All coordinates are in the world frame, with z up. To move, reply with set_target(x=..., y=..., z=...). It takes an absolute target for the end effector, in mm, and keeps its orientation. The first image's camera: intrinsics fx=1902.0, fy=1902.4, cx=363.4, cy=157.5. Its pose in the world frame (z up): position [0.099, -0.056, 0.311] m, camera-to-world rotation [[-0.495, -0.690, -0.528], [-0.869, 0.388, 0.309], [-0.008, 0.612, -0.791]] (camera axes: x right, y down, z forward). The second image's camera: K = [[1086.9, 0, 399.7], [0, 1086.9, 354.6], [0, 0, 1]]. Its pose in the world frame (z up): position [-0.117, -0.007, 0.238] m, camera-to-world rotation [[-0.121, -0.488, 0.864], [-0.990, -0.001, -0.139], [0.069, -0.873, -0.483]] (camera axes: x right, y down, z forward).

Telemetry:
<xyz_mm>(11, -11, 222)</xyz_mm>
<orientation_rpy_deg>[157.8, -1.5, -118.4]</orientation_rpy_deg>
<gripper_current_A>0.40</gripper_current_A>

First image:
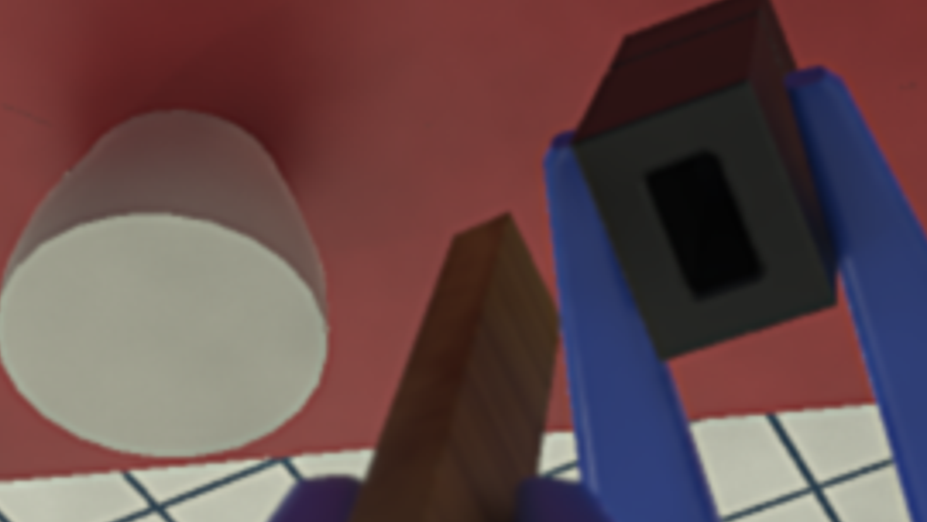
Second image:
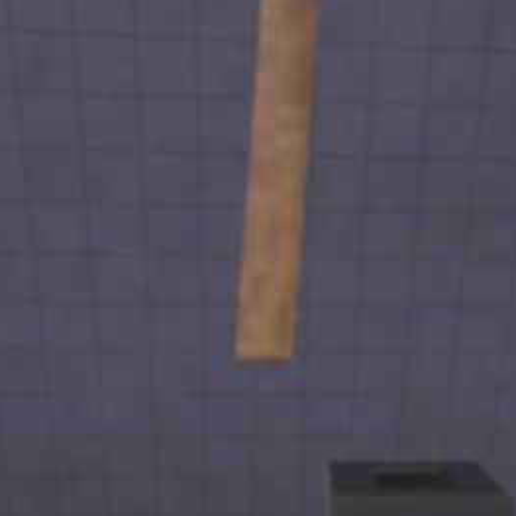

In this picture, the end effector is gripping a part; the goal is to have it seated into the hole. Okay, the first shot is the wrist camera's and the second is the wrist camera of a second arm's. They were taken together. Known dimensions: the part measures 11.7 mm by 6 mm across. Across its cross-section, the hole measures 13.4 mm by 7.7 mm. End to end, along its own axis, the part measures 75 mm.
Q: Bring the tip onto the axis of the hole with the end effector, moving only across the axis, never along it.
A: set_target(x=6, y=-27, z=224)

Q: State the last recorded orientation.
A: [157.8, -1.5, -118.4]
